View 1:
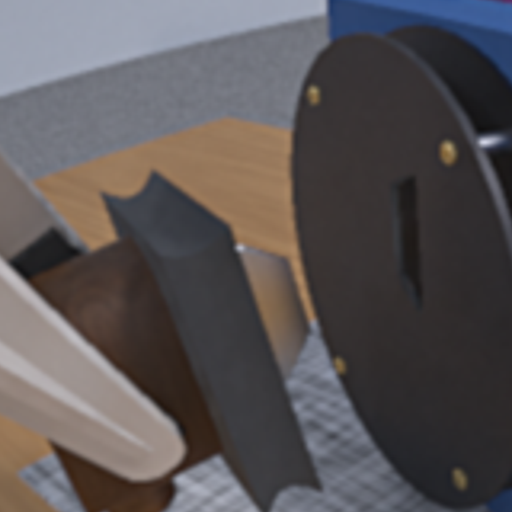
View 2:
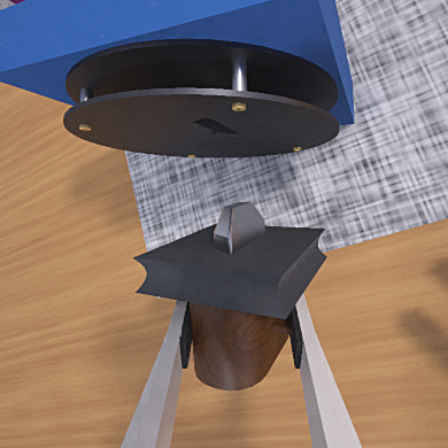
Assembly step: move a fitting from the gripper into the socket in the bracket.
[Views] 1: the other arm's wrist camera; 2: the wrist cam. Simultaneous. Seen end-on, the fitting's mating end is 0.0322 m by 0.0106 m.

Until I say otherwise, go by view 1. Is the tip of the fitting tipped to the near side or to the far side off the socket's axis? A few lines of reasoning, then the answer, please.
If it were straight, the fitting would be seen about 72° from end-on
It's seen about 76° from end-on
Its rear end leans 76 - 72 = 4° to the far side, so its tip points to the near side
Answer: Near side

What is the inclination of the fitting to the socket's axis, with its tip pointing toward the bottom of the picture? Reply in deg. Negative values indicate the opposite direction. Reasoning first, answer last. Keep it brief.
Tip at [295, 291]
30 mm back along its center line: [165, 351]
If it were straight, that would be at [159, 330]
The difference has a component of 22.5 px toward the bottom of the picture
At about 4.97 px/mm, that's 22.5 / 4.97 = 4.5 mm
Its rear end leans asin(4.5 / 30) = 9° that way, so its tip points toward the top of the picture
Answer: -9

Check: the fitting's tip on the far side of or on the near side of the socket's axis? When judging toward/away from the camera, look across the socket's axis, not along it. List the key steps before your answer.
View 1: tip at [295, 291], socket at [405, 238]
View 2: tip at [236, 204], socket at [215, 129]
Let g be the gap along the axis, d the offset away from view 1's camera, and s the offset downward in view 1
s ≈ 5.1 mm
In view 1 it looks 24.9 mm out along the axis: 0.9 g + 0.43 d - 0.01 s = 24.9
In view 2 it looks 8.8 mm across the axis (right is positive): -0.61 d + 0.79 s = 8.8
Solving: g = 31.5 mm, d = -7.8 mm
Answer: Near side

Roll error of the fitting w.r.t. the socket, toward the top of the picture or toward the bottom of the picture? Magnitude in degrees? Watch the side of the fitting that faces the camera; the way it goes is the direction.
Up, 4 degrees
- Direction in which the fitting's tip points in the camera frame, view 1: [0.84, -0.43, 0.32]
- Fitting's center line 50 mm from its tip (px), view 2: [244, 326]
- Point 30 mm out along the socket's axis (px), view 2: [214, 201]
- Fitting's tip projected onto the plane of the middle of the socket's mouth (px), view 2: [236, 128]
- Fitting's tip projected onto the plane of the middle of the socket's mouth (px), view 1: [426, 256]
